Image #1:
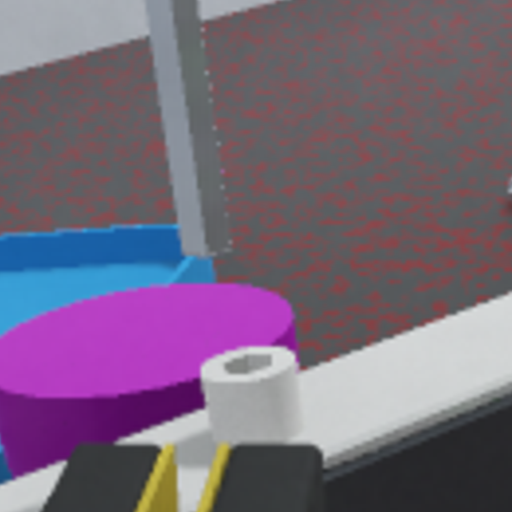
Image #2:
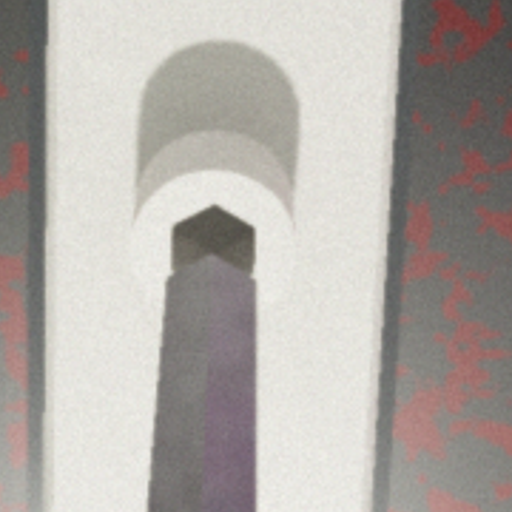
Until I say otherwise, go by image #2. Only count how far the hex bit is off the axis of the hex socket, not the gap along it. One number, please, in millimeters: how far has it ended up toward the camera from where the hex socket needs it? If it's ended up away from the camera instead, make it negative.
+2.9 mm

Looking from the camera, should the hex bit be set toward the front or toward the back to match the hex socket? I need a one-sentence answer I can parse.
It should be set toward the back.

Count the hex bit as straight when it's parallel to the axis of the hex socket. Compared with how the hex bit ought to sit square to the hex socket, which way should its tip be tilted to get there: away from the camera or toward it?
Away from the camera

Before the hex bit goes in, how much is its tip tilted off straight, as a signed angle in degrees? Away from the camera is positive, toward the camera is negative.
-2°

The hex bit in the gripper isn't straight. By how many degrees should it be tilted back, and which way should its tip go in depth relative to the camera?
2°, tip away from the camera
